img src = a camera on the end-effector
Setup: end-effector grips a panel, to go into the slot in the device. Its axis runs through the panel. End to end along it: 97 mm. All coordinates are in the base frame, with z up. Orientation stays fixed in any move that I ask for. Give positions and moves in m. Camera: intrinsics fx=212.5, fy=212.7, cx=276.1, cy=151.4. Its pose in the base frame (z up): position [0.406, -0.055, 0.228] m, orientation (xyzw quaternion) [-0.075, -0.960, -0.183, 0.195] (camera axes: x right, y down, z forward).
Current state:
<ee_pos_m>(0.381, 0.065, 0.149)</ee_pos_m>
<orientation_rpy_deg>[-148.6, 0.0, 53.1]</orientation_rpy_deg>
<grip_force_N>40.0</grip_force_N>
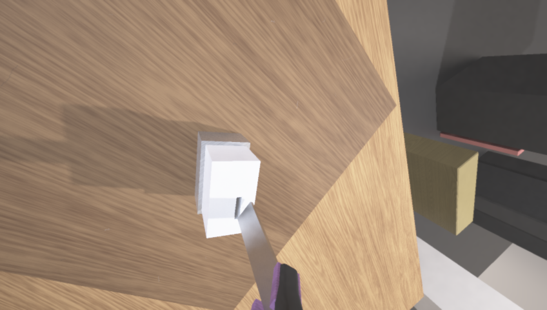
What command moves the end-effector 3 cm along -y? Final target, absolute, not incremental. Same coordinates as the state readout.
(0.381, 0.035, 0.149)

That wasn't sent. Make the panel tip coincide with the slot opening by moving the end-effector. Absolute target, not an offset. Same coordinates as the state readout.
(0.386, 0.063, 0.146)
